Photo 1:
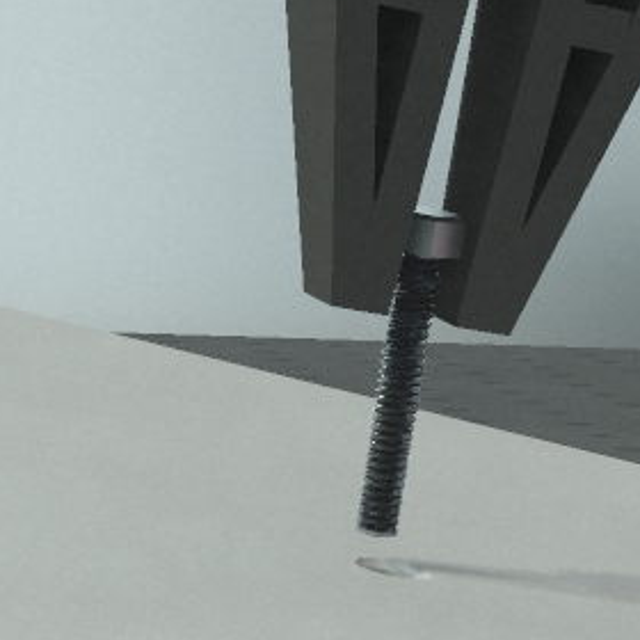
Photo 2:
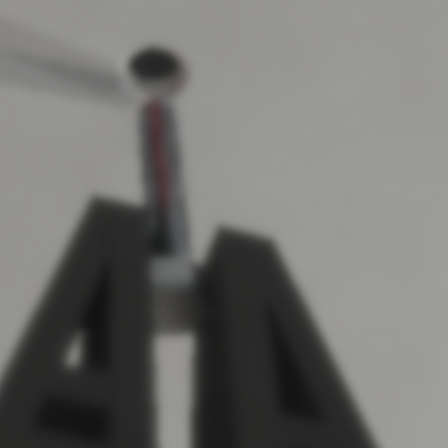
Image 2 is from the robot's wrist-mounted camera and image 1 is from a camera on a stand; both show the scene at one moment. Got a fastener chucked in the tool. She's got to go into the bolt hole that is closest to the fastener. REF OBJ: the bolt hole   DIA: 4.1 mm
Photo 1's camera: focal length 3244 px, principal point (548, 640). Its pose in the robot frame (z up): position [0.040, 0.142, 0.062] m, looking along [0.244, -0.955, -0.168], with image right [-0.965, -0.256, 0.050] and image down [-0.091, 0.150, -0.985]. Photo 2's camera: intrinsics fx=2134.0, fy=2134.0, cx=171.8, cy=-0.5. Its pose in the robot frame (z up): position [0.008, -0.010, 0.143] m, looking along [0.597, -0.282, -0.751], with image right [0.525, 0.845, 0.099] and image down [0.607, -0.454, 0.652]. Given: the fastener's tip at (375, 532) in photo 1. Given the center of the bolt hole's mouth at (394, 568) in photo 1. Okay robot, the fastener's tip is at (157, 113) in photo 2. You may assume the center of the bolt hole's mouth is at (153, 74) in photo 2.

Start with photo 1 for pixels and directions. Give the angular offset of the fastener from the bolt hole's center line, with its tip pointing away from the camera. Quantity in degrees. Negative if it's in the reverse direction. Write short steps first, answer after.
If it were straight, the fastener would be seen about 79° from end-on
It's seen about 78° from end-on
Its rear end leans 79 - 78 = 1° toward the camera, so its tip points away from the camera
Answer: 1
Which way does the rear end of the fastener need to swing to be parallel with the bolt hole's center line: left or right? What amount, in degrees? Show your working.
Tip at (375, 532)
20 mm back along its center line: (424, 229)
If it were straight, that would be at (436, 231)
The difference has a component of 11.8 px left
At about 15.64 px/mm, that's 11.8 / 15.64 = 0.8 mm
Its rear end leans asin(0.8 / 20) = 2° that way, so its tip points right
Answer: Right, 2 degrees
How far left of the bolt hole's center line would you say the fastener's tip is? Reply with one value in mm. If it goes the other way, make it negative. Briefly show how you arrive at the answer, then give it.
Tip at (375, 532), bolt hole at (394, 568)
Gap along the axis ≈ 1.9 mm
Pushed straight in, it lands at (370, 559)
Its miss has a component of 25.0 px left
Scale that way ≈ 15.34 px/mm
Offset = 25.0 / 15.34 = 1.6 mm
Answer: 1.6
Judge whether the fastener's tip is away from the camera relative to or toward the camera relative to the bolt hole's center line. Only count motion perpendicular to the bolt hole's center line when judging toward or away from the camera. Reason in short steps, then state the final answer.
Photo 1: tip at (375, 532), bolt hole at (394, 568)
Photo 2: tip at (157, 113), bolt hole at (153, 74)
Let g be the gap along the axis, d the offset away from photo 1's camera, and s the offset to the right in photo 1
s ≈ -1.6 mm
In photo 1 it looks 2.1 mm out along the axis: 0.98 g + 0.19 d = 2.1
In photo 2 it looks 0.3 mm across the axis (right is positive): -0.67 d - 0.74 s = 0.3
Solving: g = 1.9 mm, d = 1.3 mm
Answer: Away
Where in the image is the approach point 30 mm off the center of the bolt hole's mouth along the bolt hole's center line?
(486, 112)
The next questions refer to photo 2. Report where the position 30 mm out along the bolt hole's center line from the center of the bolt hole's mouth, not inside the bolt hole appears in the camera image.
(156, 359)
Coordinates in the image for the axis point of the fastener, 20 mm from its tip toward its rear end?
(172, 299)
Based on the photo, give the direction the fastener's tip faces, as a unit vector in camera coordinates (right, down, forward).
[-0.06, -0.55, 0.83]
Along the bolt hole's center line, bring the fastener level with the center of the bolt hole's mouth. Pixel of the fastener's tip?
(157, 98)
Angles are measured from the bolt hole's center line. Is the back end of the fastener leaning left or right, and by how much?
Right, 2°
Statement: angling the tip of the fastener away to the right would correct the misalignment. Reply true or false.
true
